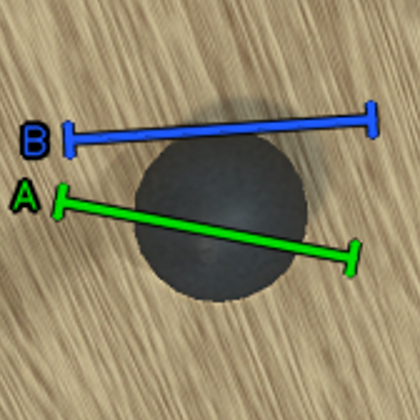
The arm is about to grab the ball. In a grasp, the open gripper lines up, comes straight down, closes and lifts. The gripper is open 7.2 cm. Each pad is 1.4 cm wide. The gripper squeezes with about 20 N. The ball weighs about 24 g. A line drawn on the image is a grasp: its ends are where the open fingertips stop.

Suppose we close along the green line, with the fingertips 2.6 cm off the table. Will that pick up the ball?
Yes.
